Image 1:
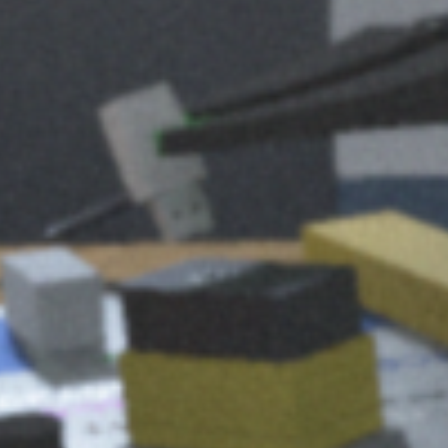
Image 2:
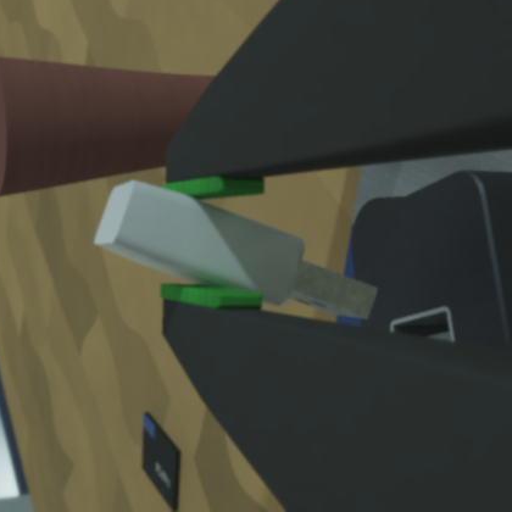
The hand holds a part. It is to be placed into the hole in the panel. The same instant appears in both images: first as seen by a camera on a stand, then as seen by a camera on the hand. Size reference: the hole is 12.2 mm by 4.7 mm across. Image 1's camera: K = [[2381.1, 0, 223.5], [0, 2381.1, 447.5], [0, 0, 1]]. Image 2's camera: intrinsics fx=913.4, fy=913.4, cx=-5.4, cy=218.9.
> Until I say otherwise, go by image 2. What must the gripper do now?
Tilt the part's rear end 19° toward the bottom of the picture and 5° toward the viewer, pivoting on its tip. Turn it 15° anticlockwise, as seen from its rear end. Move the part 5 mm toward the bottom of the picture and 1 mm toward the viewer. Then slide it straight in.
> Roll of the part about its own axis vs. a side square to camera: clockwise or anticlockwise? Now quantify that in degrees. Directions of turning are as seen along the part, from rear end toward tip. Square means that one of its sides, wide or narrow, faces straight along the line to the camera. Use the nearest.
6° anticlockwise
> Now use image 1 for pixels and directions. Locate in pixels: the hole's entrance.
(211, 274)
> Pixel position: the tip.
(191, 236)
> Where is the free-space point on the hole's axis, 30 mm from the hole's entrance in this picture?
(195, 149)
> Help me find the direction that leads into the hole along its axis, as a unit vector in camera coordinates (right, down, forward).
[0.12, 0.96, 0.27]
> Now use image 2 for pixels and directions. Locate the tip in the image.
(353, 301)
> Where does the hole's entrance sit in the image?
(421, 335)
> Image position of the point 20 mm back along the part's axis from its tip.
(220, 252)
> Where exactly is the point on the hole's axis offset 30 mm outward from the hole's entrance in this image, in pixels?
(217, 333)
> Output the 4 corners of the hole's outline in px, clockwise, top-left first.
(392, 324), (446, 310), (452, 346), (397, 357)
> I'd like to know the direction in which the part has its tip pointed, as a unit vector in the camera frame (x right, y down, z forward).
[0.94, 0.34, 0.05]
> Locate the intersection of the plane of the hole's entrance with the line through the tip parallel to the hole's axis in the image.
(414, 302)
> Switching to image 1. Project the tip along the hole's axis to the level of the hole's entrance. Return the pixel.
(196, 274)
